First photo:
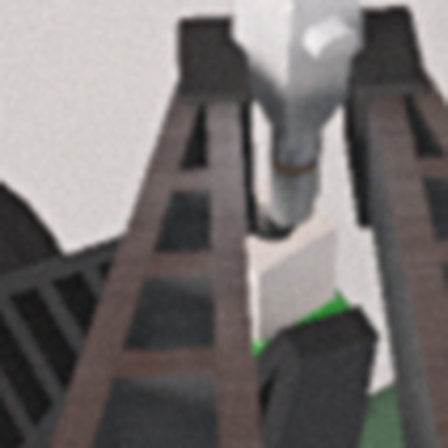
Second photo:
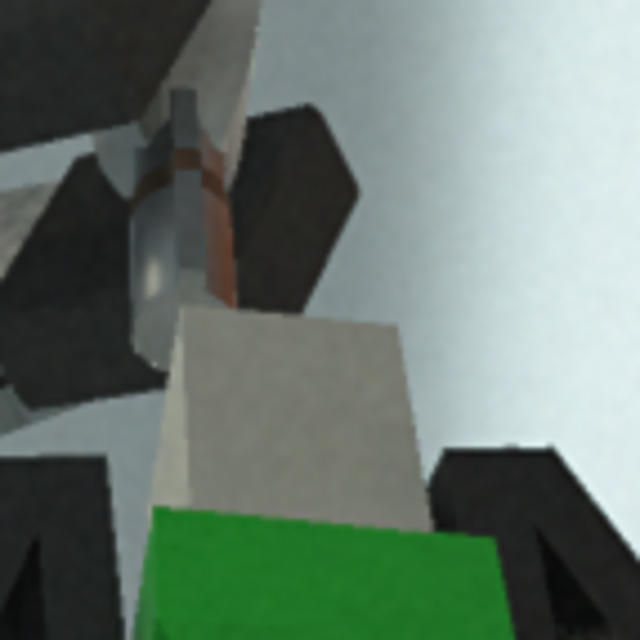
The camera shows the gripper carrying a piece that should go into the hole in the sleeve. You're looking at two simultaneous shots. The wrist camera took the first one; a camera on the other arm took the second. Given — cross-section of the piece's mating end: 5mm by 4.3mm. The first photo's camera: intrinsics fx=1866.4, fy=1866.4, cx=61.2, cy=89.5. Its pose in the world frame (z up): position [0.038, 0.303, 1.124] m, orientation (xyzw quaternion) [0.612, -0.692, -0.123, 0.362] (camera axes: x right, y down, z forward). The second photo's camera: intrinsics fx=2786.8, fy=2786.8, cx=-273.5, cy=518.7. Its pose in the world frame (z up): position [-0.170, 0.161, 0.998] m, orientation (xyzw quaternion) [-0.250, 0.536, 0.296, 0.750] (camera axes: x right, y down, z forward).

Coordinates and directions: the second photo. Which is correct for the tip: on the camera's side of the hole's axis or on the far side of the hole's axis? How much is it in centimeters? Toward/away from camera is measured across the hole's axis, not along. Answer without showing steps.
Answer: camera's side, 0.06 cm
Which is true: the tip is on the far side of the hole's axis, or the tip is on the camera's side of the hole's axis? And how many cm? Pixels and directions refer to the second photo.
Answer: camera's side, 0.06 cm
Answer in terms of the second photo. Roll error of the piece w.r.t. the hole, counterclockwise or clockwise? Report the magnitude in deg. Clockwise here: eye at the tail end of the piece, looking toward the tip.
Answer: clockwise, 2°
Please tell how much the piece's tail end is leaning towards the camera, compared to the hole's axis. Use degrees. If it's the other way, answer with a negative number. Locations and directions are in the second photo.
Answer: 1
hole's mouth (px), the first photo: (272, 220)
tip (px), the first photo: (291, 208)
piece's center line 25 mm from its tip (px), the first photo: (297, 44)
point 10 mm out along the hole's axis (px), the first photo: (271, 163)
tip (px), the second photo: (184, 332)
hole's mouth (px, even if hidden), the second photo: (269, 420)
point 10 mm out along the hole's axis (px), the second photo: (257, 291)
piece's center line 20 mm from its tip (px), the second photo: (175, 102)
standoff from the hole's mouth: 0.62 cm
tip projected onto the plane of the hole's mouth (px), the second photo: (188, 414)
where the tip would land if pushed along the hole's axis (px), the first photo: (291, 242)
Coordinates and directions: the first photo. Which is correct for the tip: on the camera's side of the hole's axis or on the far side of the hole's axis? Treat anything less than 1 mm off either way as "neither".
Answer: camera's side
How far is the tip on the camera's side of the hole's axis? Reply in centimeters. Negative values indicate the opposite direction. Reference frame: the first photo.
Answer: 0.26
